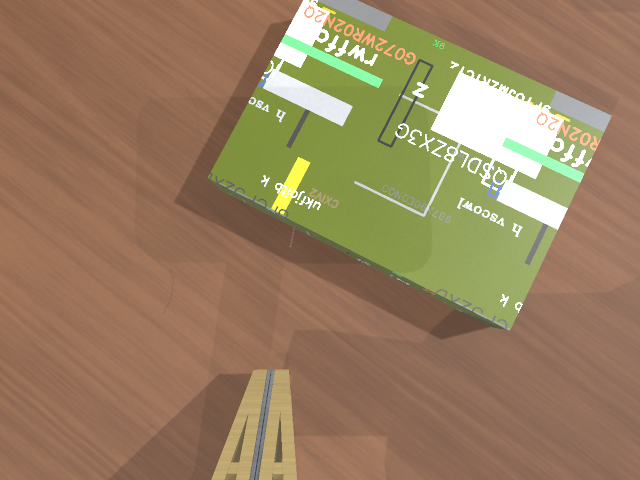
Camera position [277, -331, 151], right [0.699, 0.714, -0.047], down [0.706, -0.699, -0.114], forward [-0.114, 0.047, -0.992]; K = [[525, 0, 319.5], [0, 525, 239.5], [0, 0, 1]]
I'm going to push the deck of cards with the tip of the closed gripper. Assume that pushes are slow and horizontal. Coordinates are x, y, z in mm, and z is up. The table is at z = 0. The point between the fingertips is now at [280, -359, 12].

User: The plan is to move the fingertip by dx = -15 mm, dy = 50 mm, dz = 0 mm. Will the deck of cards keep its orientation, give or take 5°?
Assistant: Yes.

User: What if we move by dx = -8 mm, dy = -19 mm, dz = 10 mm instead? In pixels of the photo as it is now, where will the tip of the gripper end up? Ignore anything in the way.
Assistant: [186, 421]
